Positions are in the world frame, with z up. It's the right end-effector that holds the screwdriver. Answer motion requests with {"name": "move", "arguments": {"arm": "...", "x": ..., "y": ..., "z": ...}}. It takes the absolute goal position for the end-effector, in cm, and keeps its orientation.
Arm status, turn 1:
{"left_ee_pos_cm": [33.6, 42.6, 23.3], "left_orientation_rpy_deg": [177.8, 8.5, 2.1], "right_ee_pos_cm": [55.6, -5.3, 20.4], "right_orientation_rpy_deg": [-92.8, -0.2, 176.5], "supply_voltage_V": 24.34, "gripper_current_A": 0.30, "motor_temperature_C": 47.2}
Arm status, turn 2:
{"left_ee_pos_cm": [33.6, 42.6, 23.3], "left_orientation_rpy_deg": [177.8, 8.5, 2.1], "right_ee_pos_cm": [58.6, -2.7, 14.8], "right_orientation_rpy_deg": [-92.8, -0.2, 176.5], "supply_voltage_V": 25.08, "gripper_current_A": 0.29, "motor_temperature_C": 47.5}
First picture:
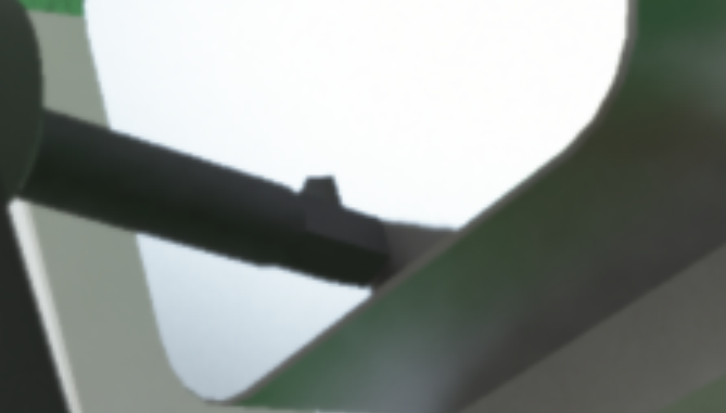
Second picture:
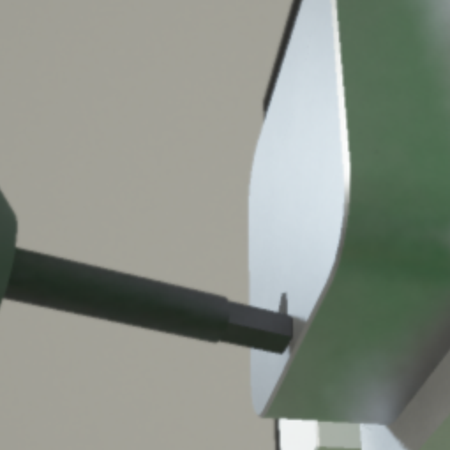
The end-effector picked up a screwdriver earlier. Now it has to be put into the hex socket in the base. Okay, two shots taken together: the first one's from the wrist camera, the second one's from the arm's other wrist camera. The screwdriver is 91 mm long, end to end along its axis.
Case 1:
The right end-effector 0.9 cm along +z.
{"name": "move", "arguments": {"arm": "right", "x": 58.6, "y": -2.7, "z": 15.7}}

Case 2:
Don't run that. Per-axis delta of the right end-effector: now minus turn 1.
[3.0, 2.6, -5.6]

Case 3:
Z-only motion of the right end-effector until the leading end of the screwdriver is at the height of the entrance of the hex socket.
{"name": "move", "arguments": {"arm": "right", "x": 58.6, "y": -2.7, "z": 14.7}}

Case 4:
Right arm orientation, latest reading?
[-92.8, -0.2, 176.5]
